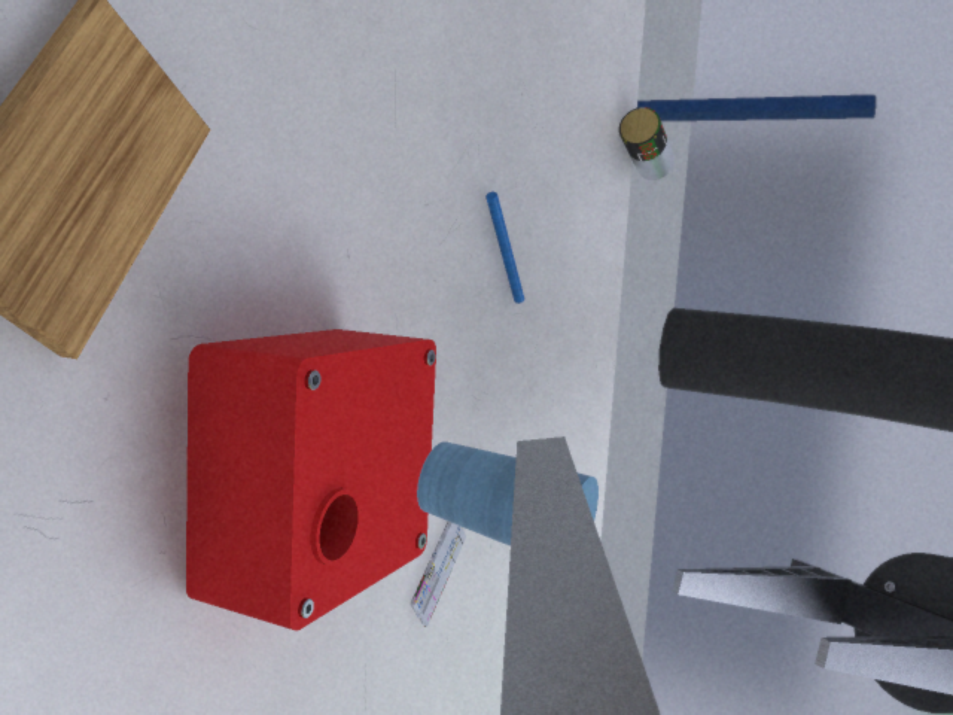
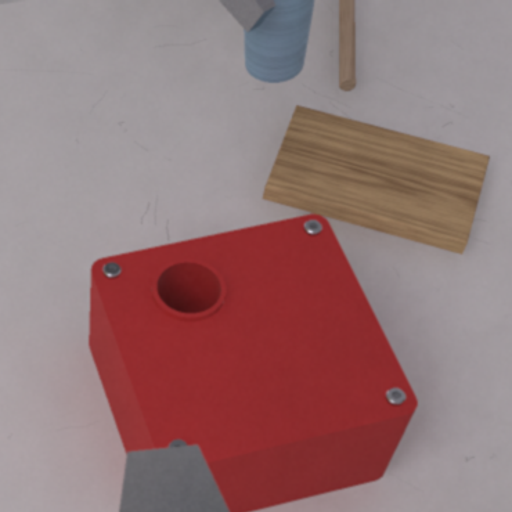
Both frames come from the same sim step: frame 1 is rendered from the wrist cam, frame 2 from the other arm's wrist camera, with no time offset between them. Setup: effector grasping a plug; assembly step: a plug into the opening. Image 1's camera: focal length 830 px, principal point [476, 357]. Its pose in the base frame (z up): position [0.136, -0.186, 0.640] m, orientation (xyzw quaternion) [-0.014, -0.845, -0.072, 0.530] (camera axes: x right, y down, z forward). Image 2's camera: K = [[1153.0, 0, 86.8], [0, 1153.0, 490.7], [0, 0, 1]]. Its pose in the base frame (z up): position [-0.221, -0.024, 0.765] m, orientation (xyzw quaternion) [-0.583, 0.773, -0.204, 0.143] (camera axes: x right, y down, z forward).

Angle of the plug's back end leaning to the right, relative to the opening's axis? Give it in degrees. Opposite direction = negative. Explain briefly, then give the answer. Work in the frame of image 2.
Leading end at [274, 61]
10 mm back along its center line: [276, 29]
If it were straight, that would be at [280, 28]
The difference has a component of 4.0 px to the left
At about 4.11 px/mm, that's 4.0 / 4.11 = 1.0 mm
Its back end leans asin(1.0 / 10) = 6° that way, so its leading end points to the right
Answer: -6

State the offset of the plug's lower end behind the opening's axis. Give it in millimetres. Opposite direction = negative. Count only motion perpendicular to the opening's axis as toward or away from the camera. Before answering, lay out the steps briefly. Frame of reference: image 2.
Image 2: leading end at [274, 61], opening at [188, 287]
Image 1: leading end at [436, 476], opening at [339, 527]
Let g be the gap along the axis, d the offset away from image 2's camera, and s the offset to the right in image 2
s ≈ 11.8 mm
In image 2 it looks 58.3 mm out along the axis: 0.63 g + 0.77 d - 0.02 s = 58.3
In image 1 it looks 16.5 mm out along the axis: 0.84 g - 0.53 d + 0.03 s = 16.5
Solving: g = 44.3 mm, d = 39.8 mm
Answer: 39.8
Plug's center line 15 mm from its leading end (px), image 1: [502, 497]
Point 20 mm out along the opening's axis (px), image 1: [404, 542]
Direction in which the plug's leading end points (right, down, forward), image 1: [-0.88, -0.21, 0.43]
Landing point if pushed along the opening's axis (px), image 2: [249, 186]
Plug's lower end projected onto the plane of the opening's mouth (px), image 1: [266, 444]
